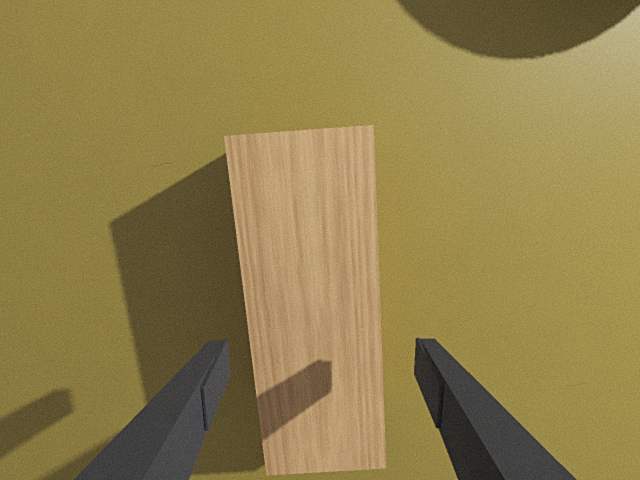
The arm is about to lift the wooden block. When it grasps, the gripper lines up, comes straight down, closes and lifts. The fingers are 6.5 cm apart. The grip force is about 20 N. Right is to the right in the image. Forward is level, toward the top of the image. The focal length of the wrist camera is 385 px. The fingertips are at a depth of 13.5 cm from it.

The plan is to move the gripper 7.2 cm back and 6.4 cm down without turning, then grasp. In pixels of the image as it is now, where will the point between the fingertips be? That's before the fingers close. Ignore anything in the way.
[320, 412]

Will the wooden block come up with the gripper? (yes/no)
yes
